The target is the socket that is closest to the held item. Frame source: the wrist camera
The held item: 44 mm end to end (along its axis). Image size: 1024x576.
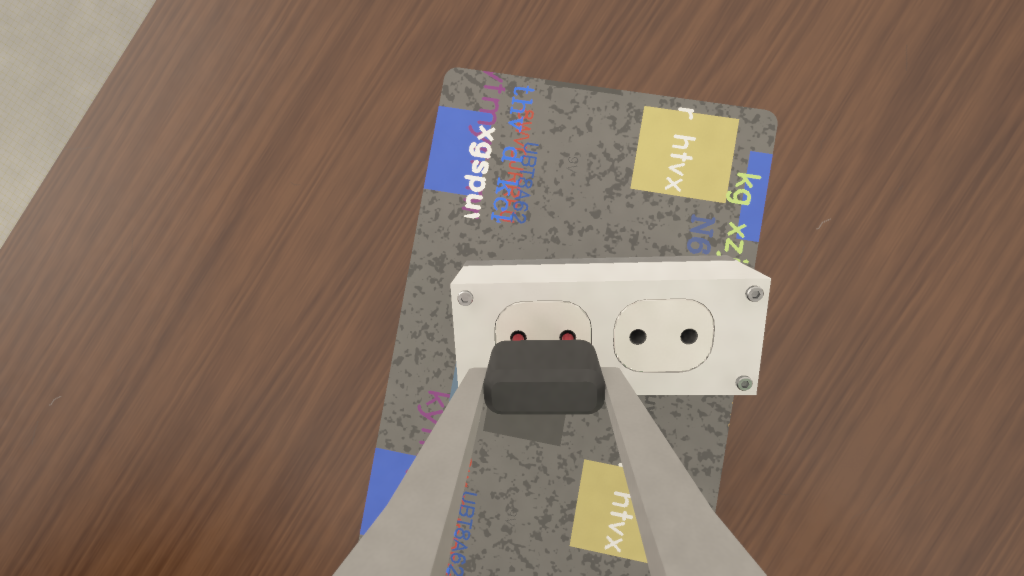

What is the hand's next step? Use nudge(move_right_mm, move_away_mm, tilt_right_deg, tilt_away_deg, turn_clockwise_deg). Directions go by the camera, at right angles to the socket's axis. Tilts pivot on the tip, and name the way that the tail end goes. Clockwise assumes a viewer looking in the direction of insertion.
nudge(0.0, -0.2, 0, 0, 0)
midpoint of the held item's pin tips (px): (542, 338)
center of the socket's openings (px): (542, 337)
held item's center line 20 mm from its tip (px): (543, 360)
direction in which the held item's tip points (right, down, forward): [0.06, -0.27, 0.96]
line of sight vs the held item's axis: 22°
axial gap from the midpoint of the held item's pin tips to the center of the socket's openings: 0.2 mm
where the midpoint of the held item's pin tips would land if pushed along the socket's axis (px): (542, 338)
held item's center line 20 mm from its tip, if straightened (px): (543, 360)
